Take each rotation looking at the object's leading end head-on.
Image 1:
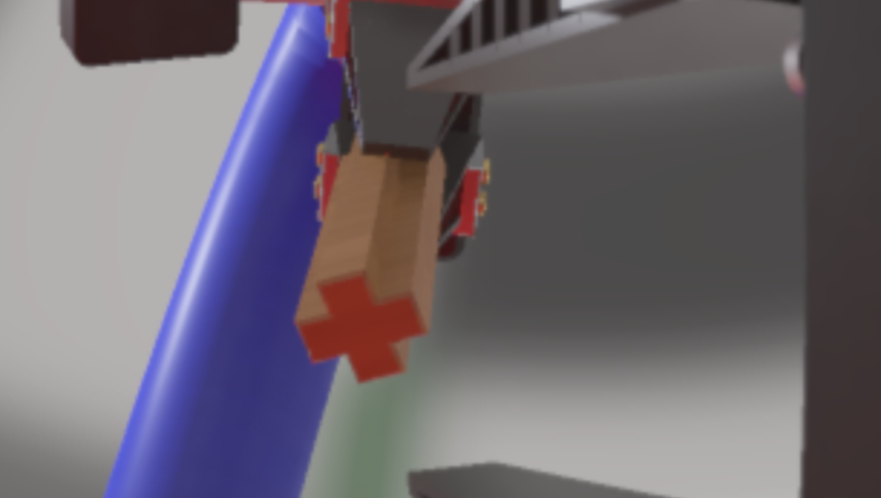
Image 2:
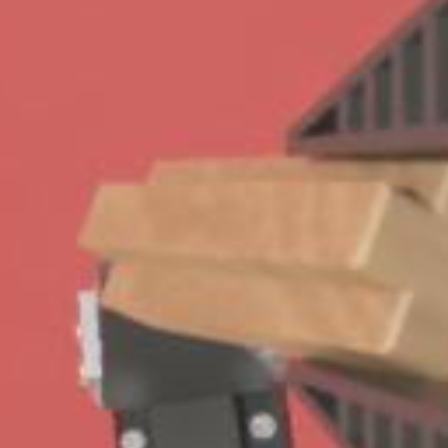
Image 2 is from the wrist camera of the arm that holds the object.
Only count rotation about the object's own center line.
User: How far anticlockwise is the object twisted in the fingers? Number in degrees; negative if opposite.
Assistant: 24

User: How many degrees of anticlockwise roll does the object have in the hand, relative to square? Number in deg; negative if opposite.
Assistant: 24
